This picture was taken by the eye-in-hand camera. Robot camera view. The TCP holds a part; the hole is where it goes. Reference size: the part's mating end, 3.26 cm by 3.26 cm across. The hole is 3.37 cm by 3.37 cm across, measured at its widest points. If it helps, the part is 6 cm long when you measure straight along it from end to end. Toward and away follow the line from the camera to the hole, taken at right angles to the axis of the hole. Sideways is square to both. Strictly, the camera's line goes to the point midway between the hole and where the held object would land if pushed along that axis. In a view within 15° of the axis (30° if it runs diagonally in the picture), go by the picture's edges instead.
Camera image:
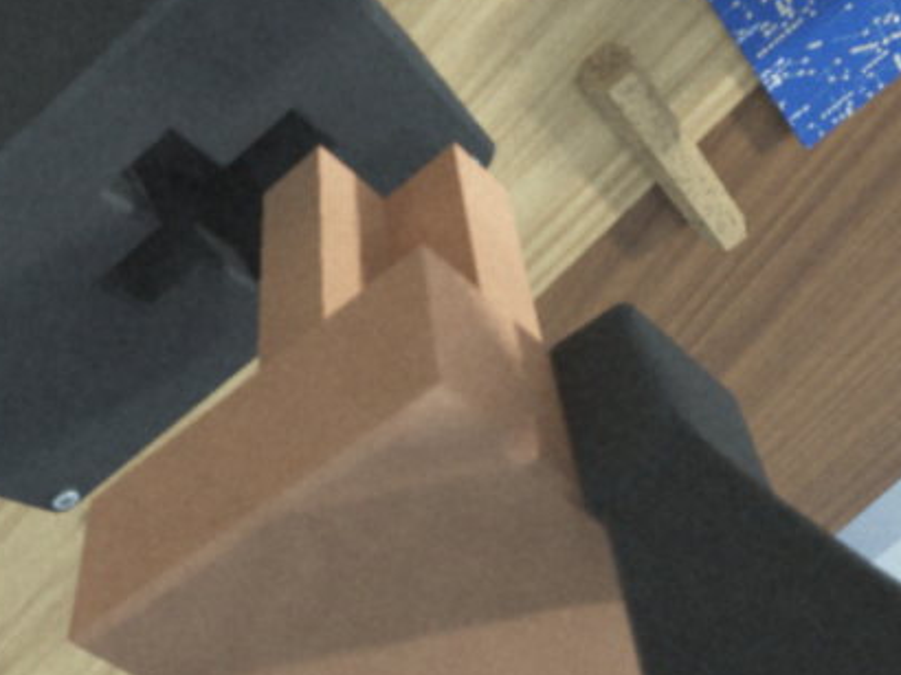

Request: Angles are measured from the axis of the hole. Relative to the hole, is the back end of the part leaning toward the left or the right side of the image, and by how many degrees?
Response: Toward the left side, 18 degrees
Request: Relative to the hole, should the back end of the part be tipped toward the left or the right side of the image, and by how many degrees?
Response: Toward the right side, 18 degrees
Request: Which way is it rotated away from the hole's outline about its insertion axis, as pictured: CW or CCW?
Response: CCW
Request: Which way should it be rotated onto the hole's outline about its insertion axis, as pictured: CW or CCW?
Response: CW
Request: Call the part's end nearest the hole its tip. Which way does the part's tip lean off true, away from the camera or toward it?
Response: Away
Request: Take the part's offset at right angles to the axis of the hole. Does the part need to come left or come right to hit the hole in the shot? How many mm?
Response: Left, 16.2 mm
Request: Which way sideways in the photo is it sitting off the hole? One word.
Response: right
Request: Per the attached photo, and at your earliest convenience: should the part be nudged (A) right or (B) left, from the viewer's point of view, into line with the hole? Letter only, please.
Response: B
